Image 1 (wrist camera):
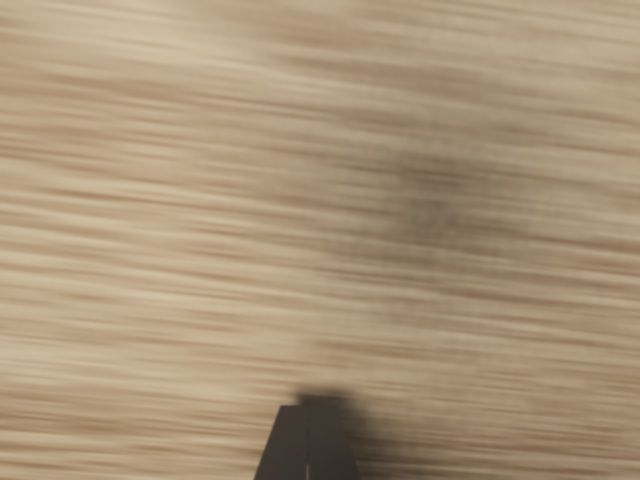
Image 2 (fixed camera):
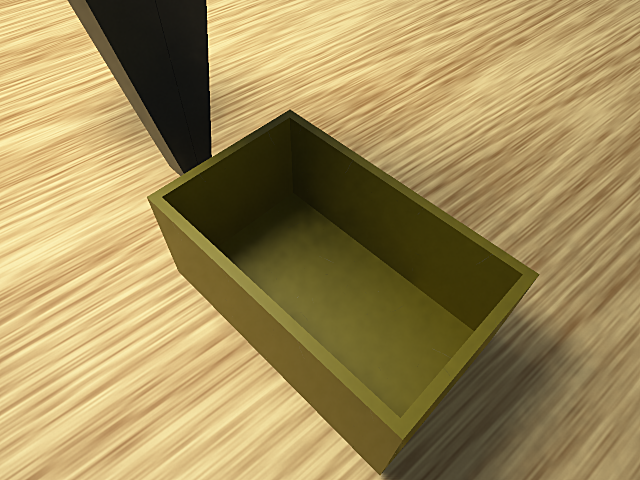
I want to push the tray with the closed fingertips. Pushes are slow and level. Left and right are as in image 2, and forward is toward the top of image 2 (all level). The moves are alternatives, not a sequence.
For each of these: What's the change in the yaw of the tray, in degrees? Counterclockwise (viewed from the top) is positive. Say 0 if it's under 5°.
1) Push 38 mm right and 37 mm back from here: 0
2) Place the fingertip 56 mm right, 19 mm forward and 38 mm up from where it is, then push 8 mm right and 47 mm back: 11
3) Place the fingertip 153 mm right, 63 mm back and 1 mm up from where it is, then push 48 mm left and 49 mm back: -33
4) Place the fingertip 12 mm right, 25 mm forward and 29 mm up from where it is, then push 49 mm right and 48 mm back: -7
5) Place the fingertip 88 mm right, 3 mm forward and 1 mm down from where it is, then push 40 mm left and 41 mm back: 27
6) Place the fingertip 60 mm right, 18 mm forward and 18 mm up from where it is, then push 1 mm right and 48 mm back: 16
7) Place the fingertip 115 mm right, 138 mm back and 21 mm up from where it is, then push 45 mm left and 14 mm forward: -19
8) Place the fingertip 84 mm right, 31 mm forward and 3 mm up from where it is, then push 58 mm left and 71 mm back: 35
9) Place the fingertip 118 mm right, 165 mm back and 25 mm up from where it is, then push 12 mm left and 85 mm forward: 14
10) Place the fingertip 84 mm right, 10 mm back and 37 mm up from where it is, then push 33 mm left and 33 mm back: 22
